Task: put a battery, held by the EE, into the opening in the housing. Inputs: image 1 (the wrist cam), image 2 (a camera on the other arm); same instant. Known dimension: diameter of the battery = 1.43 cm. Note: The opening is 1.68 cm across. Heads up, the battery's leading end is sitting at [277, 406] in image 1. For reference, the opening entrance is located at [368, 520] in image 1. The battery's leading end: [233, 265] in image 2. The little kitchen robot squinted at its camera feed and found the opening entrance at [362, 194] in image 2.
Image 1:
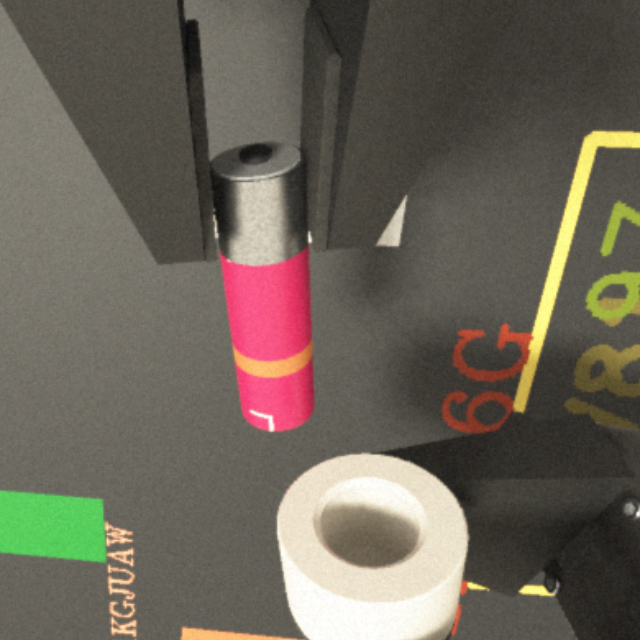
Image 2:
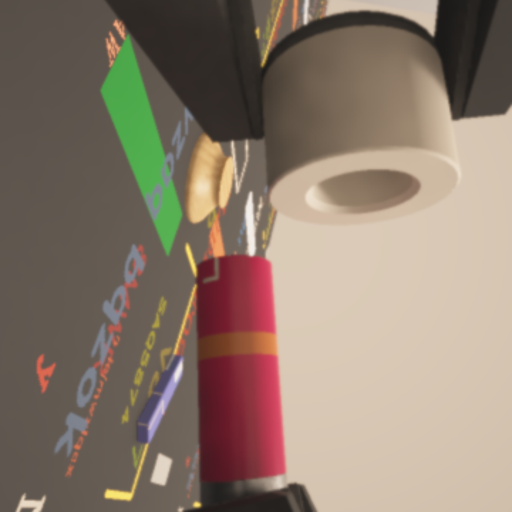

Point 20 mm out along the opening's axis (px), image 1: [368, 439]
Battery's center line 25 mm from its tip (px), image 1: [268, 301]
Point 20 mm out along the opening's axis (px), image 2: [376, 313]
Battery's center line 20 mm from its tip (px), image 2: [238, 374]
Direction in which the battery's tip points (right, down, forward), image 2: [-0.08, -0.94, 0.34]
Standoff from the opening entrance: 7.0 mm
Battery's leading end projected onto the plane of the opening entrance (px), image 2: [232, 230]
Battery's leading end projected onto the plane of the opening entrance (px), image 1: [281, 431]

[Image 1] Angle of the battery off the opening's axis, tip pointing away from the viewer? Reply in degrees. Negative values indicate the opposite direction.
1

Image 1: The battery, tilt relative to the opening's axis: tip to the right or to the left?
Left

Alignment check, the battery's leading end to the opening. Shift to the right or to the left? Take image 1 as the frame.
Right

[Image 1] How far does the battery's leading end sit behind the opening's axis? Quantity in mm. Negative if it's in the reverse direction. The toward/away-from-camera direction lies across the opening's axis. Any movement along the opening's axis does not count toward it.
22.8

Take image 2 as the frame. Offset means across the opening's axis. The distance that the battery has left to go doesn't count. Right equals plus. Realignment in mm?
23.5 mm

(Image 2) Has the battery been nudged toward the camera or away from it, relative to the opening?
Away from it

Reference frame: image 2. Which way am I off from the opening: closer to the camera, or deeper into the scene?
Deeper into the scene.
